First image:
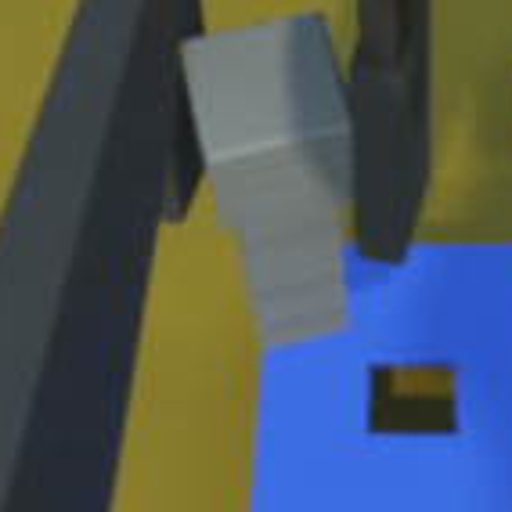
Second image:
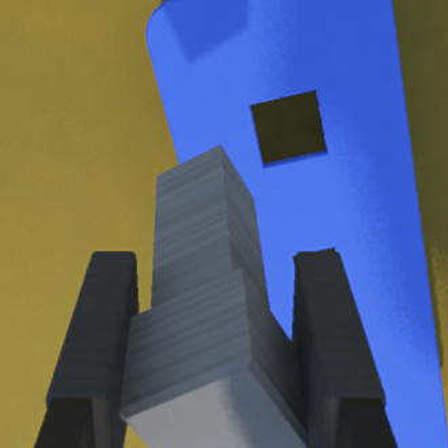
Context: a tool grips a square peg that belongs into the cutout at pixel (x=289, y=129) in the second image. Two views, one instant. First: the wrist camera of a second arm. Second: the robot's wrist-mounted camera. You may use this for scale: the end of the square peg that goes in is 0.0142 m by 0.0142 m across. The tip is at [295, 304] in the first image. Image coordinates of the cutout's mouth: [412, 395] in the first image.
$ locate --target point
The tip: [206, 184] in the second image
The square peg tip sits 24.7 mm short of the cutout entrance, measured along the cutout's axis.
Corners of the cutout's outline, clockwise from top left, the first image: [369, 358], [455, 359], [457, 433], [367, 433]
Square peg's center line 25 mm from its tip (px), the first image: [285, 227]
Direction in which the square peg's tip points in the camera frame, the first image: [0.03, 0.59, 0.81]
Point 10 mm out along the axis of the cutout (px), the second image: [293, 143]
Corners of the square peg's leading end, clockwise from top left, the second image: [163, 174], [218, 147], [247, 194], [194, 220]
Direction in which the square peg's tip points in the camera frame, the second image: [-0.04, -0.58, 0.81]
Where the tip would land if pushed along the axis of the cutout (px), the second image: [207, 145]
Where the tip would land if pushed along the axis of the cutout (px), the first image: [302, 391]
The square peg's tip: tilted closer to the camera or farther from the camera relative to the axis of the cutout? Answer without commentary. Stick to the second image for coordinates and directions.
Closer
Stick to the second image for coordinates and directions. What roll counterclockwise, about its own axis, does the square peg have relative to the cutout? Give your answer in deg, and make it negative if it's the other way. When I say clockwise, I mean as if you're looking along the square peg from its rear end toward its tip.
16
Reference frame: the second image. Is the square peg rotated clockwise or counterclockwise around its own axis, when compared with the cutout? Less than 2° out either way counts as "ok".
Counterclockwise
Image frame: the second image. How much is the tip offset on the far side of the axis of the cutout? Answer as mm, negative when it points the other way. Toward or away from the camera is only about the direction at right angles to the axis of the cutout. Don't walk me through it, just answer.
1.2
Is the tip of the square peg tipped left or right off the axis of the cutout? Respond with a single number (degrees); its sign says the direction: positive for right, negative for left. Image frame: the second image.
-1
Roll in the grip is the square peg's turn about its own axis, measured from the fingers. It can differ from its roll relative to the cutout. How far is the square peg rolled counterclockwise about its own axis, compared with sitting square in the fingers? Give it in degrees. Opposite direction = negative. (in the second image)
29
